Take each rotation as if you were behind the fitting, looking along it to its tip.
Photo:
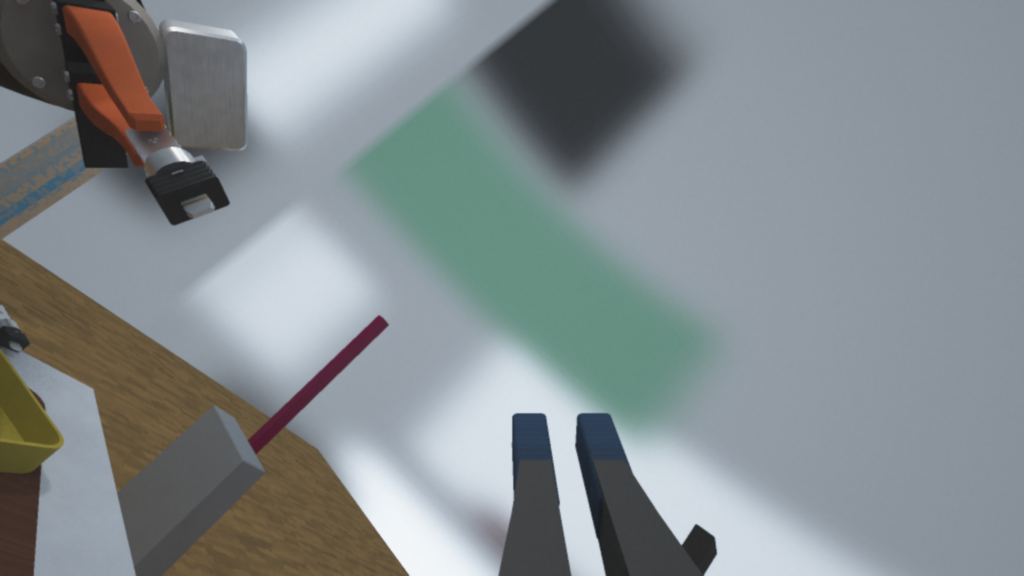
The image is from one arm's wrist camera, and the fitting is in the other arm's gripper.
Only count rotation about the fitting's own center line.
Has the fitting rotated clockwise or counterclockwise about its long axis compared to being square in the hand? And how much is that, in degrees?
20.3 deg clockwise
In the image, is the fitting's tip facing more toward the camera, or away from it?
toward
